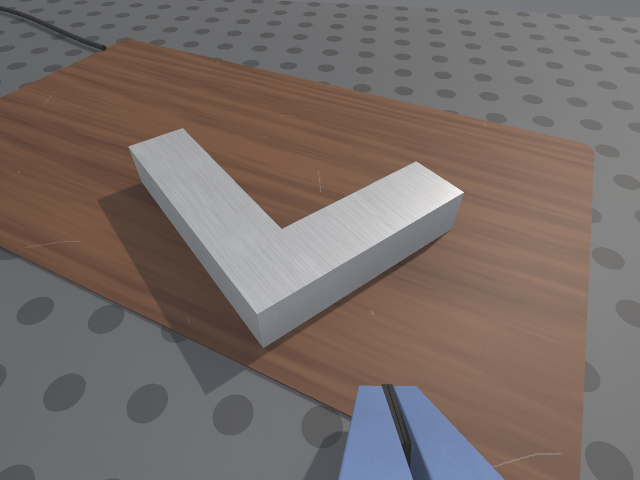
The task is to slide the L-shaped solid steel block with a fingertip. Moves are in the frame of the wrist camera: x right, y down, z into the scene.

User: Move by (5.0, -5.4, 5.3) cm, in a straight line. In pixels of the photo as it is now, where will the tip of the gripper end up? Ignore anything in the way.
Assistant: (477, 234)

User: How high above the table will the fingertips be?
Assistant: 0.9 cm

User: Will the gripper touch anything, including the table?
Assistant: No

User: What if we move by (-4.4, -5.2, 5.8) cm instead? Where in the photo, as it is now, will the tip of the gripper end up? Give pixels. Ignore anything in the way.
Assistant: (272, 240)

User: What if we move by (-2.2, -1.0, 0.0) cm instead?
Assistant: (318, 367)
